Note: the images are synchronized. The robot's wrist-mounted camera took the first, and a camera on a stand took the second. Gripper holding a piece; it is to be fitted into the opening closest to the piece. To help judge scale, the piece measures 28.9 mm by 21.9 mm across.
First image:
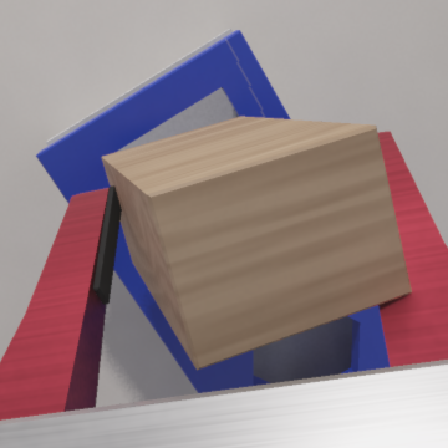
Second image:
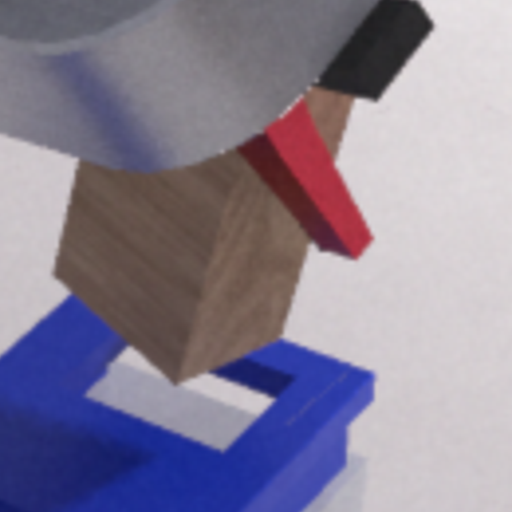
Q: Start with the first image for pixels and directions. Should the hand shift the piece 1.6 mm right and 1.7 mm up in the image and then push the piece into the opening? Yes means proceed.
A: No. Swing the piece's tail end 9° left and 6° down in the image, pivoting on its tip. Turn it 17° counterclockwise, as seen from its tail end. Then make that move, and push it straight in.
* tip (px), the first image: (186, 188)
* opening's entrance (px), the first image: (190, 167)
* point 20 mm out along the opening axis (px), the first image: (196, 187)
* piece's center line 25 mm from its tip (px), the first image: (217, 206)
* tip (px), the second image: (165, 308)
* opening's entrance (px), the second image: (176, 380)
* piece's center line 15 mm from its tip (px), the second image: (184, 235)
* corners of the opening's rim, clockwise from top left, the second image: (56, 384), (132, 315), (296, 377), (223, 451)
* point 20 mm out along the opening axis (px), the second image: (181, 277)
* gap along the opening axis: 13.6 mm
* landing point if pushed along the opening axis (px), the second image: (162, 378)
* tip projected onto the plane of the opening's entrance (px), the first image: (183, 175)
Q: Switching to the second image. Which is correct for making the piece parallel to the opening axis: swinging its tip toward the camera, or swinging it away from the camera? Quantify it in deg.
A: 5° toward
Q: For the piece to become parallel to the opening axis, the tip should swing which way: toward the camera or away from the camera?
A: toward
